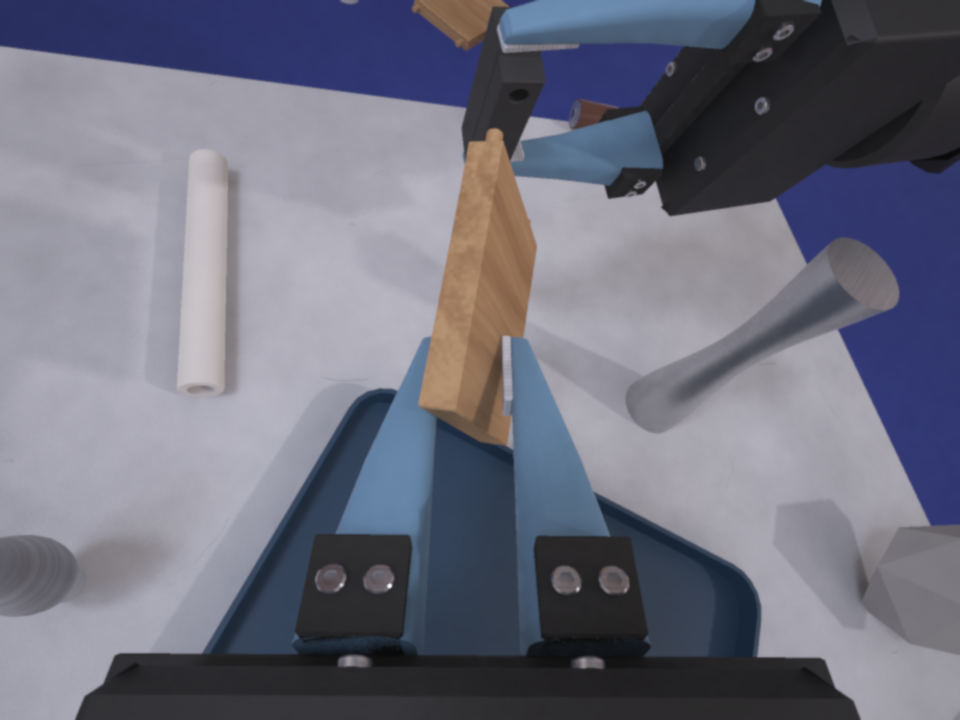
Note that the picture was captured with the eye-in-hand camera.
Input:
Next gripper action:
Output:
Tilt the gripped piece's tail end 15 deg right and 7 deg away from the camera, pivoting on its tip. Roll it 25 deg clockwise, as seen from its tail end. Move the gripped piece 2 mm left and 7 mm away from the camera. Then guide it straight in.
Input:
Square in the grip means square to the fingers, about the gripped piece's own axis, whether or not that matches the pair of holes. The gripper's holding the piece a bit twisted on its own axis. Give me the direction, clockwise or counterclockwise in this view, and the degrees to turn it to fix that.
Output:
Clockwise, 15°
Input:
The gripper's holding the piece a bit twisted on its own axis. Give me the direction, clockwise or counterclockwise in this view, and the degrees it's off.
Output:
Counterclockwise, 15°
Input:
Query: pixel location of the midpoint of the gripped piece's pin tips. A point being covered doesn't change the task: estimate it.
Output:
[511, 181]
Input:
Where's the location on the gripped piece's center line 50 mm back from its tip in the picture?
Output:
[484, 342]
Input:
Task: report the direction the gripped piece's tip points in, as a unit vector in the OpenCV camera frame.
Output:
[0.16, -0.96, 0.24]
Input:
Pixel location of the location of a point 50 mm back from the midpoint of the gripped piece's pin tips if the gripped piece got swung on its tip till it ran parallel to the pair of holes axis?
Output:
[533, 347]
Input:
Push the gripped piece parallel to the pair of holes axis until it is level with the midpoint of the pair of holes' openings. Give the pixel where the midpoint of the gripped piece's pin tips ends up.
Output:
[504, 128]
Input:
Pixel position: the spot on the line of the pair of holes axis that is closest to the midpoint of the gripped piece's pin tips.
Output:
[507, 192]
